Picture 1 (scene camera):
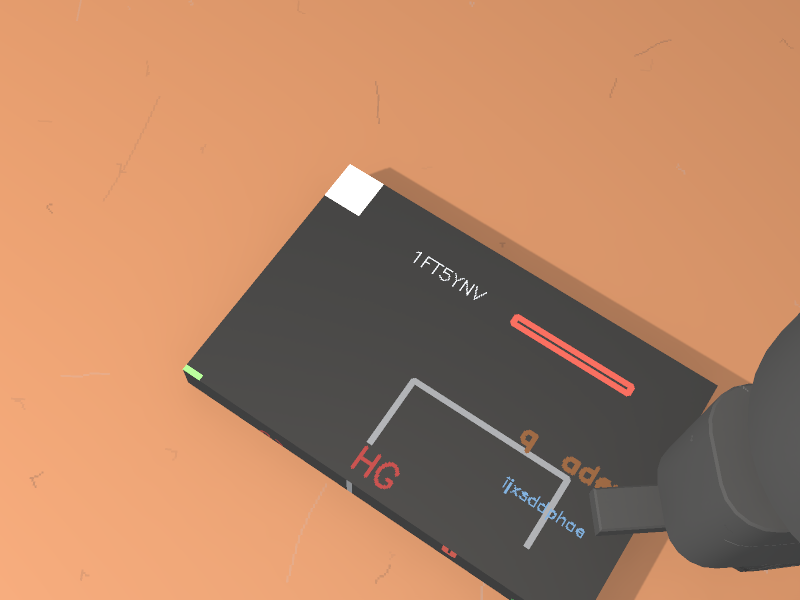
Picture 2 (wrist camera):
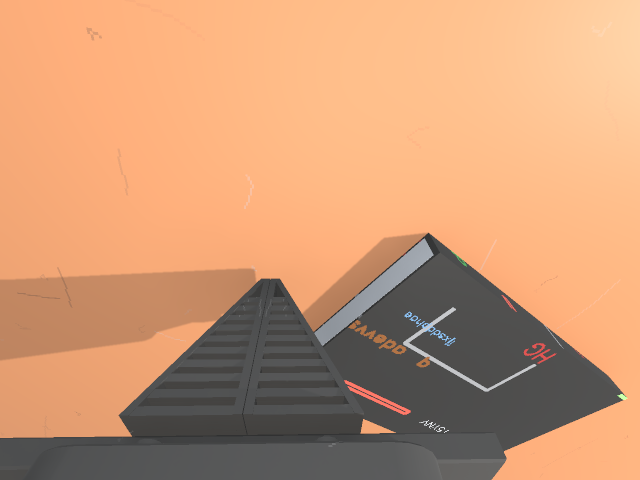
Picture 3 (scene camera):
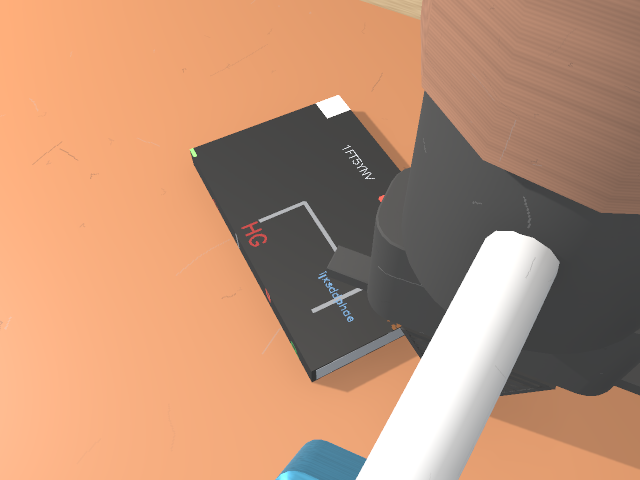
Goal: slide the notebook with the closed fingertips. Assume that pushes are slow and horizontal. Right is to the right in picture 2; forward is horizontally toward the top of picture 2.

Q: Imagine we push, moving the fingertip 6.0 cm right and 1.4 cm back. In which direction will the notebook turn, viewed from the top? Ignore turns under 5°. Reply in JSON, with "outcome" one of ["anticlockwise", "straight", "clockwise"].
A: {"outcome": "clockwise"}
